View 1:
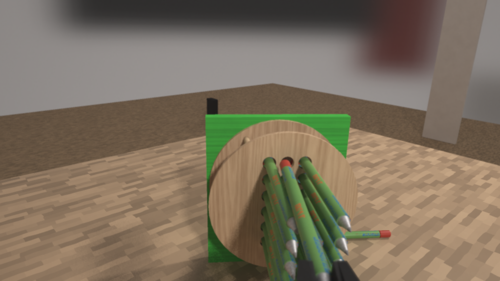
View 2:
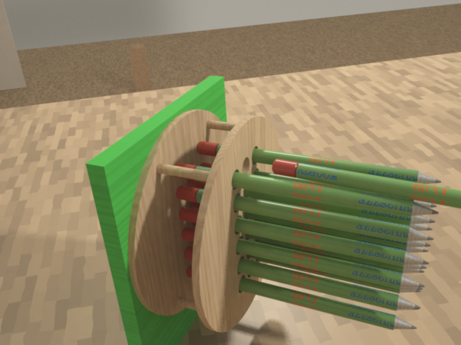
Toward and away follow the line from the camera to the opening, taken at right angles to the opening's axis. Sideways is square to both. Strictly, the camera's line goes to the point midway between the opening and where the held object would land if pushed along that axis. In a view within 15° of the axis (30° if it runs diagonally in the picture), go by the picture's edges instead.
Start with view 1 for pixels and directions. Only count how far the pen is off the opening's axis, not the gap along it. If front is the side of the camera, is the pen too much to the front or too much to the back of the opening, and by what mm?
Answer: Too much to the front, 8.6 mm.

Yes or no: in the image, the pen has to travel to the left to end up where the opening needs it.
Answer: No

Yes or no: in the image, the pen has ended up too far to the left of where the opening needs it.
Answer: Yes

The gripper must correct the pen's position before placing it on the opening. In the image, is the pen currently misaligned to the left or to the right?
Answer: To the left

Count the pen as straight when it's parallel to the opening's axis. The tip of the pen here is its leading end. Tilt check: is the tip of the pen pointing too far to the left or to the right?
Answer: right

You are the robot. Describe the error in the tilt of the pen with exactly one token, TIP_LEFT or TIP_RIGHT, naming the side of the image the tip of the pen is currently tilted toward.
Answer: TIP_RIGHT

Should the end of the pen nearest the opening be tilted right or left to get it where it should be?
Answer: left

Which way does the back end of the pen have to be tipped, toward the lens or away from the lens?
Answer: Away from the lens
